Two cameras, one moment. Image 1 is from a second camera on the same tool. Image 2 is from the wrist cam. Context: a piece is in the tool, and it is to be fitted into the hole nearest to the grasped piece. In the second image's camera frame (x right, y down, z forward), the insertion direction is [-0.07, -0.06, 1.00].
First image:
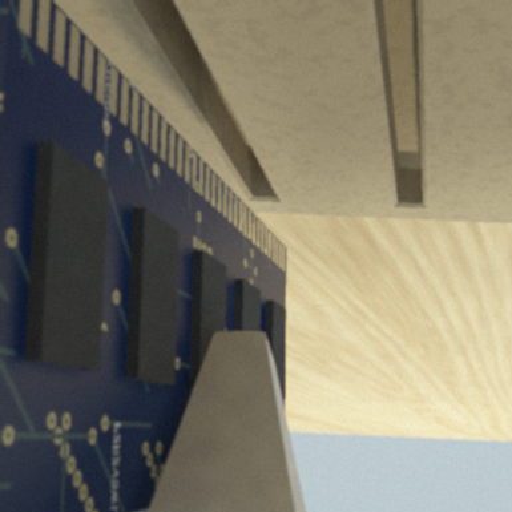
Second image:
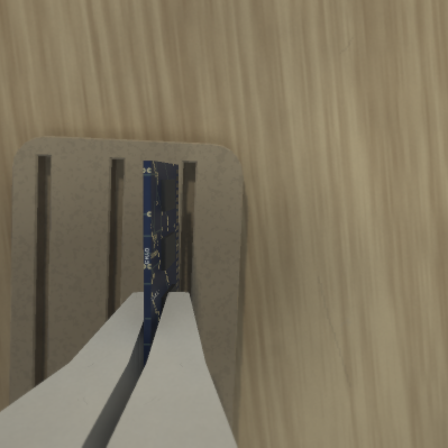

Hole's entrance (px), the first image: [192, 76]
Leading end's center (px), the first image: [200, 163]
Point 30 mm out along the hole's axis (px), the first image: [158, 361]
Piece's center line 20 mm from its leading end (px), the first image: [195, 358]
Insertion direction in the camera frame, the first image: [0.05, -0.98, 0.21]
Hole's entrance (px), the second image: [185, 280]
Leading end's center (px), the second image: [176, 287]
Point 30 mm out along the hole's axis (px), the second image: [173, 317]
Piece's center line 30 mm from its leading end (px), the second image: [151, 322]
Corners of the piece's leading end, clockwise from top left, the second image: [173, 169], [178, 169], [179, 406], [173, 406]
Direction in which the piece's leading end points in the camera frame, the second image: [0.00, 0.00, 1.00]
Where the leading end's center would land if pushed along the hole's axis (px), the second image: [179, 278]
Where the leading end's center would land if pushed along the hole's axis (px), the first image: [210, 80]

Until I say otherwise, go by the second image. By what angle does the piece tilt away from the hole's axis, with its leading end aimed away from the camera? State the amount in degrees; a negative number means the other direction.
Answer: 1.9

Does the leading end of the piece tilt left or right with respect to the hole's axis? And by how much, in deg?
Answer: Right, 4.7°

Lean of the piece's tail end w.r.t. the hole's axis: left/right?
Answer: Left

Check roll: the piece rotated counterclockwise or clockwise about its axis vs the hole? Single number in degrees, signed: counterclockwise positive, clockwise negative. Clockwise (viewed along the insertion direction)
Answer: 2.5

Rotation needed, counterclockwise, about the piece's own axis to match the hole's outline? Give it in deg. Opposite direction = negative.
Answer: -2.5
